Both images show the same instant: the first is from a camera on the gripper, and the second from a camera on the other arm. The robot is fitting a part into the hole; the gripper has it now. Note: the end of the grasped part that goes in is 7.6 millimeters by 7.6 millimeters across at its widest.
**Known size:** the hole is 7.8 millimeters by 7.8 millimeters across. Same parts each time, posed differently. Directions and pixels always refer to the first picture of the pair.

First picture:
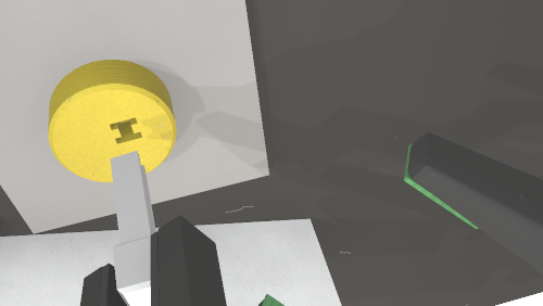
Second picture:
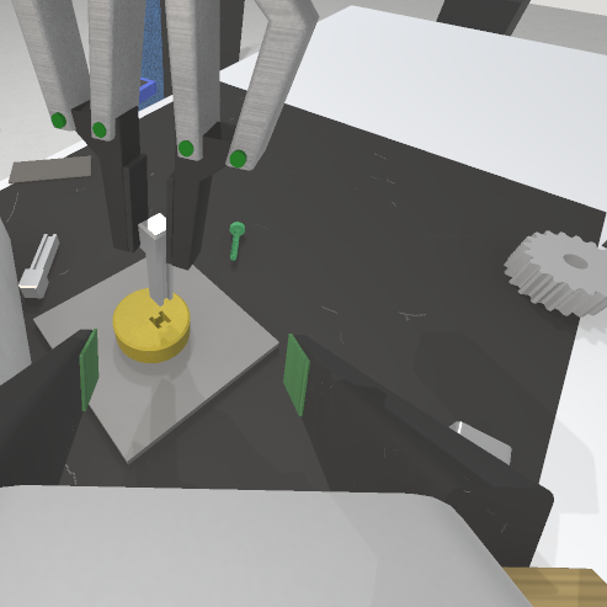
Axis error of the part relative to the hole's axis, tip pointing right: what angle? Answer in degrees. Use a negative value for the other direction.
-1.4
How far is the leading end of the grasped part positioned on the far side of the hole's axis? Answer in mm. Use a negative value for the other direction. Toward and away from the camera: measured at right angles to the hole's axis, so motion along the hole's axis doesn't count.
-1.8
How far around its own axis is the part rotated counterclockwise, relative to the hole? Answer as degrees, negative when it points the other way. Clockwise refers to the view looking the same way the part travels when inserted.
+2.1
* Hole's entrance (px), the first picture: (126, 131)
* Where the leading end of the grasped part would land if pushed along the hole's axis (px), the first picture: (124, 126)

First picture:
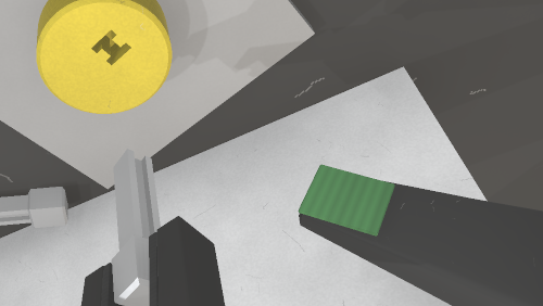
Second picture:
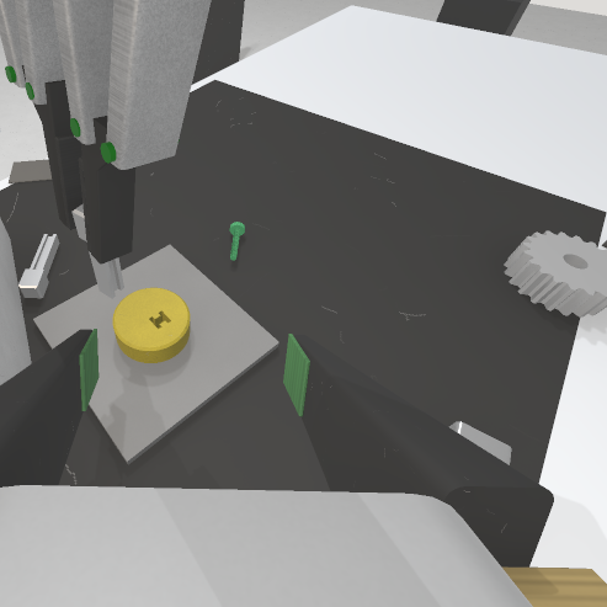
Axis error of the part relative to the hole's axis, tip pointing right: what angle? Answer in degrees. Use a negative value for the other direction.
0.0
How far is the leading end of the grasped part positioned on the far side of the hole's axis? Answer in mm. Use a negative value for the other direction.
+19.2
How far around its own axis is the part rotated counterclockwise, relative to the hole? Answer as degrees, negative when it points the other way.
+15.2
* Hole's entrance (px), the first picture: (111, 48)
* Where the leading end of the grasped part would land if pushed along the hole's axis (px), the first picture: (126, 103)

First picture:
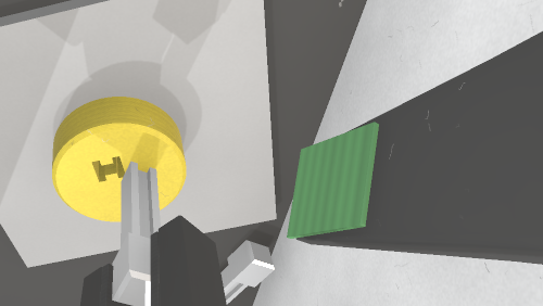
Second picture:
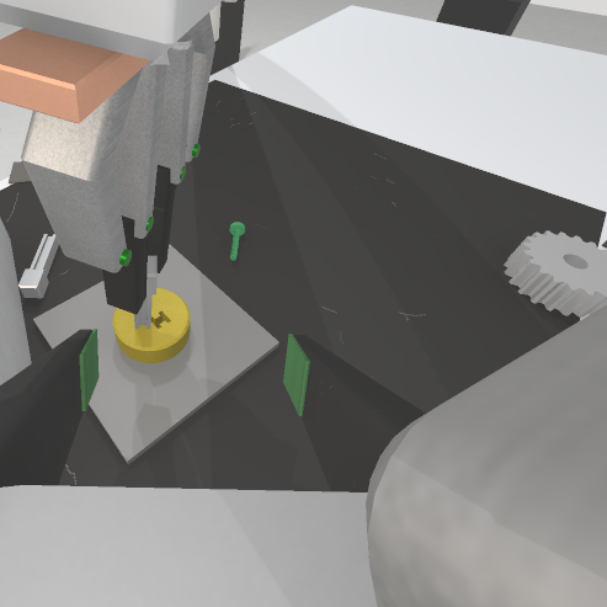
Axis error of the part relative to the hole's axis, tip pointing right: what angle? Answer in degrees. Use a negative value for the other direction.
+2.4
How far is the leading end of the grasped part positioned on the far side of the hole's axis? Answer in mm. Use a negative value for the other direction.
+2.3
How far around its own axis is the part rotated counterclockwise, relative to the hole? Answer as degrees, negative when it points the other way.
-34.9
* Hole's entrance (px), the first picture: (109, 169)
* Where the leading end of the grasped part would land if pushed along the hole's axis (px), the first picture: (138, 173)

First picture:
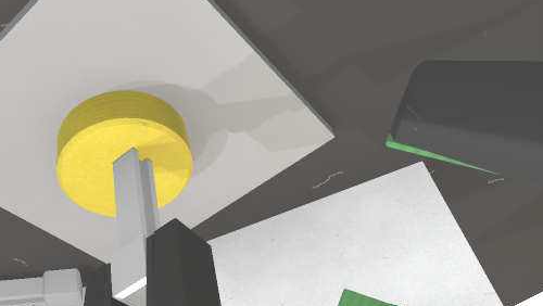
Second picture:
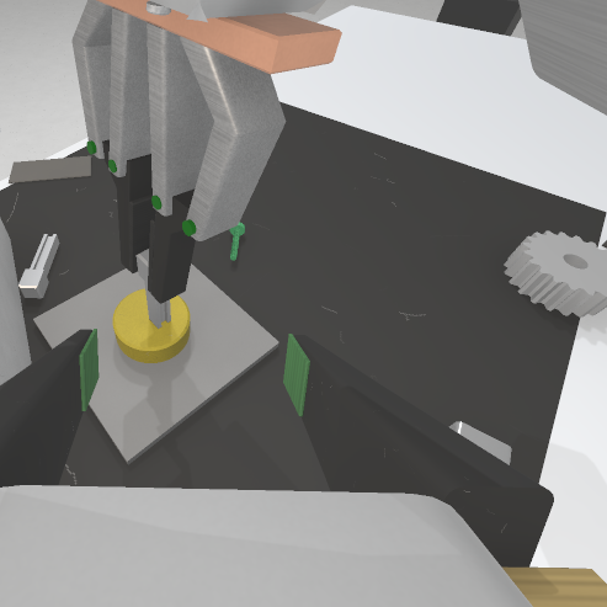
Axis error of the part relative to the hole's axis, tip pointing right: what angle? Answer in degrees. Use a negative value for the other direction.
0.0
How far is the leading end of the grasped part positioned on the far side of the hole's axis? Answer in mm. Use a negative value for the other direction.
0.0
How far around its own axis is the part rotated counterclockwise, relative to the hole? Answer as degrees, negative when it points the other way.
0.0
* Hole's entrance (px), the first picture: (132, 162)
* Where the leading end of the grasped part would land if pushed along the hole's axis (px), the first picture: (132, 162)

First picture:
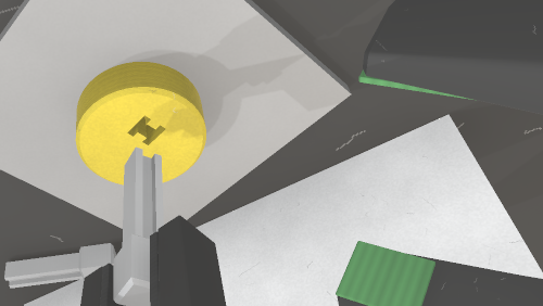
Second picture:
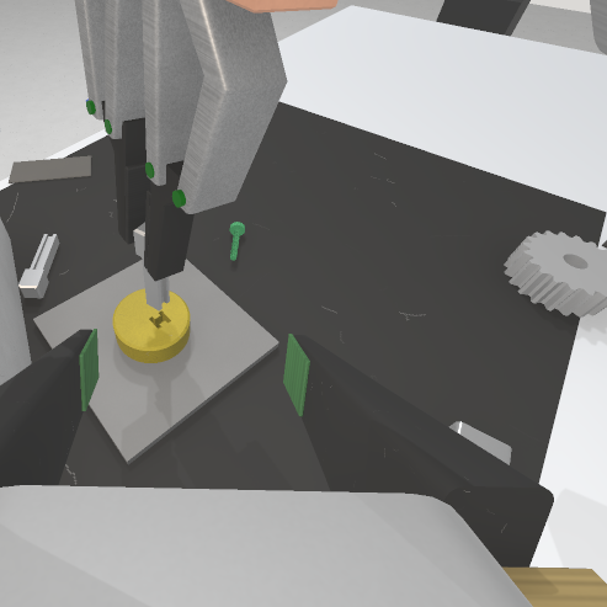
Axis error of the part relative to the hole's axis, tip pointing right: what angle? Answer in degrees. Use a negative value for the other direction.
+2.7
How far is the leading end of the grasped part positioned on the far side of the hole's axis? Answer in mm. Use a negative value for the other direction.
+0.6
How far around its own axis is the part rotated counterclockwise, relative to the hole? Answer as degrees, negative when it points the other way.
+15.1
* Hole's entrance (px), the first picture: (146, 130)
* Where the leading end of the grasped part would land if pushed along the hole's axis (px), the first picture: (140, 132)
